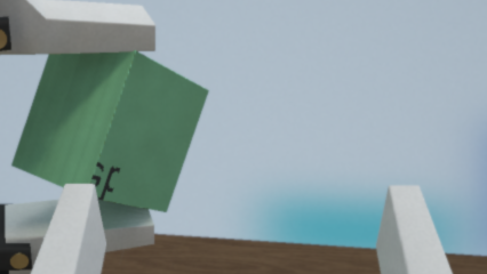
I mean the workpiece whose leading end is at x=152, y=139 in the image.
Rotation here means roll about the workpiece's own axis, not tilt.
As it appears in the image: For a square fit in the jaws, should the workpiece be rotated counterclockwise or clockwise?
Counterclockwise

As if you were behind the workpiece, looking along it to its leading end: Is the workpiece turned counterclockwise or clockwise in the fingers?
Counterclockwise

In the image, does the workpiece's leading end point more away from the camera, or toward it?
Toward

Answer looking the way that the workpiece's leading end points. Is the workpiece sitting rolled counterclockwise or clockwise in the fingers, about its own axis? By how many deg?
Counterclockwise, 30 deg
